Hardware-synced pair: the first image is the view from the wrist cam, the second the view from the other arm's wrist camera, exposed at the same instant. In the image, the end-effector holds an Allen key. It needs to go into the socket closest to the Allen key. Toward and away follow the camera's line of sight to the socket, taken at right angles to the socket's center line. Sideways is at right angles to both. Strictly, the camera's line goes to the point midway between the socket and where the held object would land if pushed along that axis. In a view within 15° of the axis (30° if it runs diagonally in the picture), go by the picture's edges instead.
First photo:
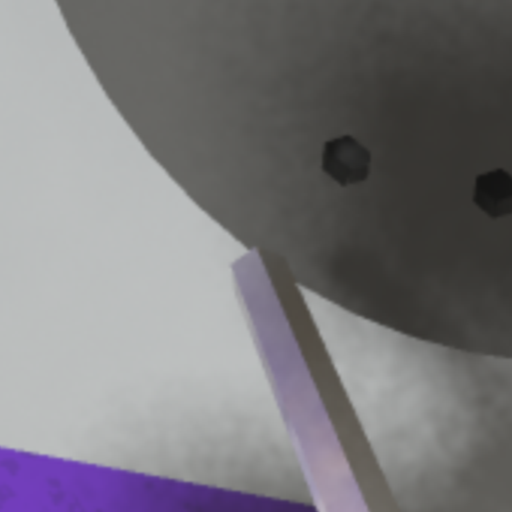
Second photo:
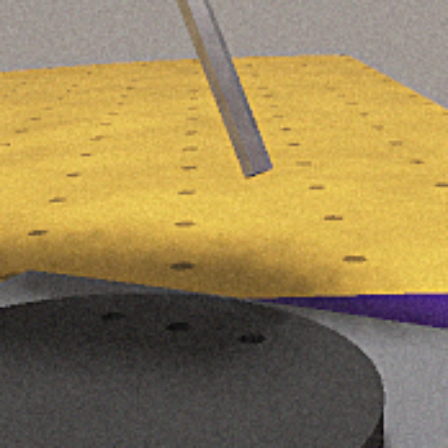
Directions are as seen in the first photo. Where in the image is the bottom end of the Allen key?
[259, 273]
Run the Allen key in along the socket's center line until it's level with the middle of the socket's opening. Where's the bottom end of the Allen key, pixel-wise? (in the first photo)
[323, 158]
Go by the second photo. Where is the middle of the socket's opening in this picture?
[252, 339]
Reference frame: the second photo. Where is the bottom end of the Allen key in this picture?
[259, 173]
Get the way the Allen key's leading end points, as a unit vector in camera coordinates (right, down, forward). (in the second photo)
[0.35, 0.91, 0.24]
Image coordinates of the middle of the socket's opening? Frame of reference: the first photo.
[345, 160]
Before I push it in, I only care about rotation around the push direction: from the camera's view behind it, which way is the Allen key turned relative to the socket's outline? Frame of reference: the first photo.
Counterclockwise
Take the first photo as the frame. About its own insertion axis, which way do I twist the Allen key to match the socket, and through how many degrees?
Clockwise, through 11 degrees.
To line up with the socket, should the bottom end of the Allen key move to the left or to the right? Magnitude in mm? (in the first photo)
2.2 mm right
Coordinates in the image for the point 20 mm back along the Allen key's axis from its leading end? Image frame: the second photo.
[220, 73]
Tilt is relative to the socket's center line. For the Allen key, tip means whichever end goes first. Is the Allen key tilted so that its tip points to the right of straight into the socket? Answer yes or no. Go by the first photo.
no
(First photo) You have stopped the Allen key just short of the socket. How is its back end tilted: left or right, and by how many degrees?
Right, 22°
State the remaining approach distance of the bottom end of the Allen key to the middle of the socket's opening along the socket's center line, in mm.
32.7 mm
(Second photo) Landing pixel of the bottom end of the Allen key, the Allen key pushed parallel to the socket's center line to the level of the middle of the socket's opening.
[263, 340]
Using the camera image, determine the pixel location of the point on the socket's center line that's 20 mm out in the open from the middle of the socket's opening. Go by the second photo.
[249, 239]
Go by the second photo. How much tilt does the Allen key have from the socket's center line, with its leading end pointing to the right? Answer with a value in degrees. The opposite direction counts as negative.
19
